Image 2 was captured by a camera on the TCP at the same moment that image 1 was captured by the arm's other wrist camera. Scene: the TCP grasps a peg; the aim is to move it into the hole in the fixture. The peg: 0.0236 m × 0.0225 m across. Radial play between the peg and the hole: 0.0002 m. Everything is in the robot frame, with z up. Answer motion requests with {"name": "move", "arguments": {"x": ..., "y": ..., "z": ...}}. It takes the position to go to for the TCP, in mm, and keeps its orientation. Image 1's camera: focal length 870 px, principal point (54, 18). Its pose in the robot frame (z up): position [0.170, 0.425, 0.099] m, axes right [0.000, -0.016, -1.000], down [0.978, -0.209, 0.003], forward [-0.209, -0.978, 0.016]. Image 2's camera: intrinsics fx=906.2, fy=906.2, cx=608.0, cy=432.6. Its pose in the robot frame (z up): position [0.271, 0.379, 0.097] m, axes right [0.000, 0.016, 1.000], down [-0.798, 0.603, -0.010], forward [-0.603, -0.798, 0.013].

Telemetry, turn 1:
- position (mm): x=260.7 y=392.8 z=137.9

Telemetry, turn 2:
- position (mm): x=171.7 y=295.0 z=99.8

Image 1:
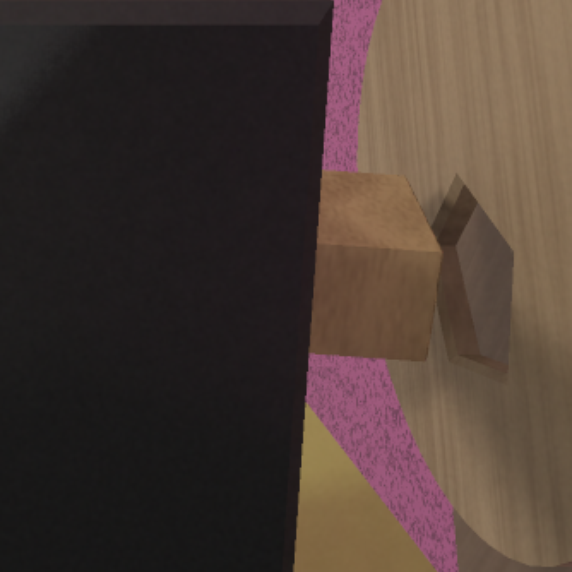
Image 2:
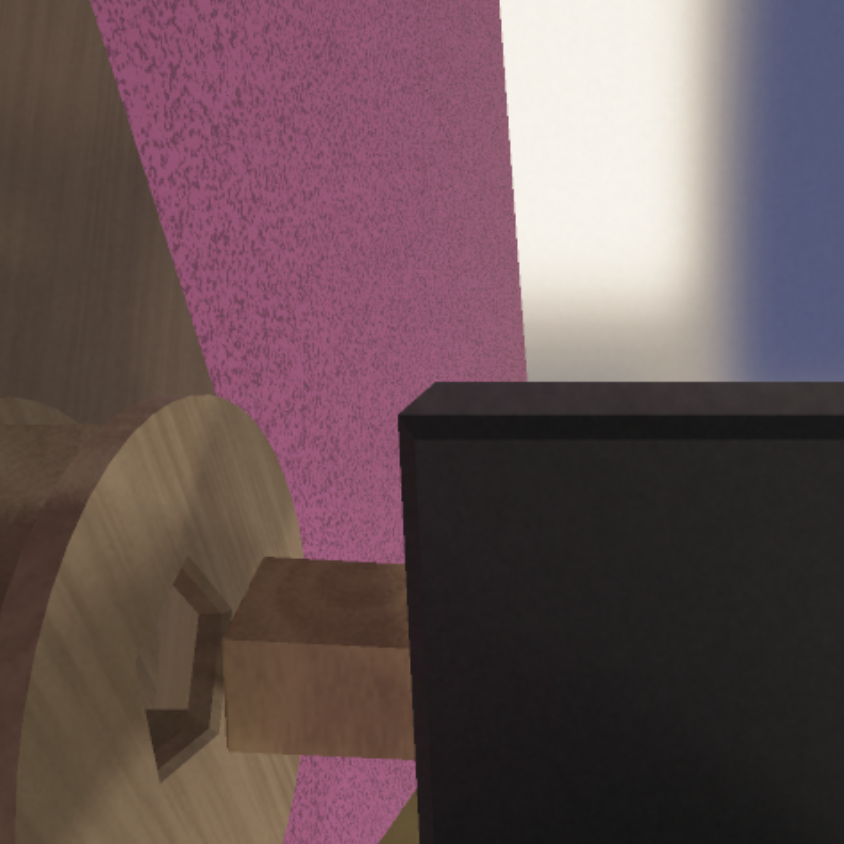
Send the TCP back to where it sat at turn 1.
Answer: {"name": "move", "arguments": {"x": 260.7, "y": 392.8, "z": 137.9}}

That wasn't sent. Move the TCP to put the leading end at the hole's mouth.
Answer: {"name": "move", "arguments": {"x": 172.9, "y": 297.8, "z": 93.1}}

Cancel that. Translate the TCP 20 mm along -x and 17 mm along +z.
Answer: {"name": "move", "arguments": {"x": 151.7, "y": 295.0, "z": 116.8}}
